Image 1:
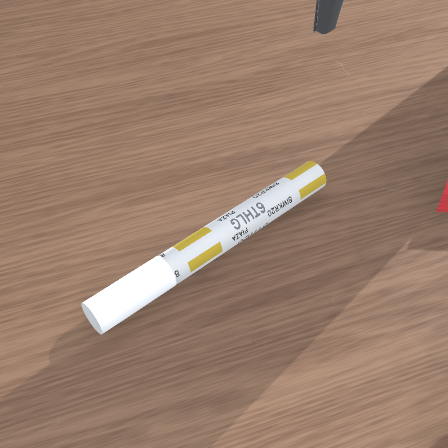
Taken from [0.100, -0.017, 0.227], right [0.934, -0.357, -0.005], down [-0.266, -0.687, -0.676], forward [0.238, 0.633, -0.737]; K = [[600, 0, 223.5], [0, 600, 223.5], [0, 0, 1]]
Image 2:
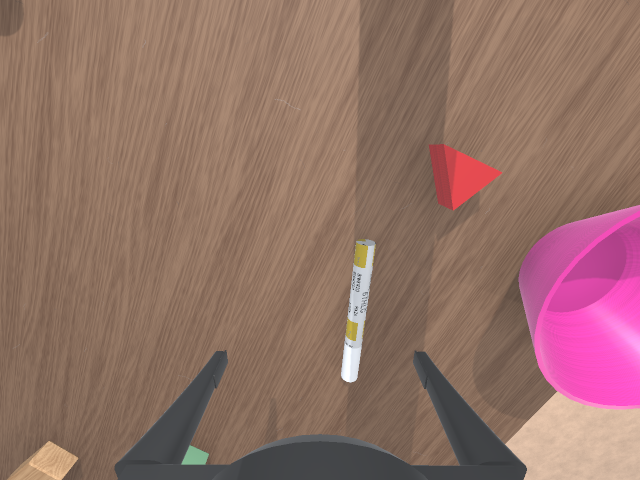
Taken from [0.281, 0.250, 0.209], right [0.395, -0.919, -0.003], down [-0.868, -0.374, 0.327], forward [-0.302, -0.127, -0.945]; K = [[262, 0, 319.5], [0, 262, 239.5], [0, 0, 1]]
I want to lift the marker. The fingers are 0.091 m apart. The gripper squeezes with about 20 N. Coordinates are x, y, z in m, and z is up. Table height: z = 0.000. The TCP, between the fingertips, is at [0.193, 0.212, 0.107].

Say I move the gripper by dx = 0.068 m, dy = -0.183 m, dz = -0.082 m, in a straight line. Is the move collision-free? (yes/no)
no

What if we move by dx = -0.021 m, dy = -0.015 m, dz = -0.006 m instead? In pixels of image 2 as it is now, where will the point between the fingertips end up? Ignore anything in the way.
[330, 386]

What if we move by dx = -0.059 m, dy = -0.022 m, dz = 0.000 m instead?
[314, 444]
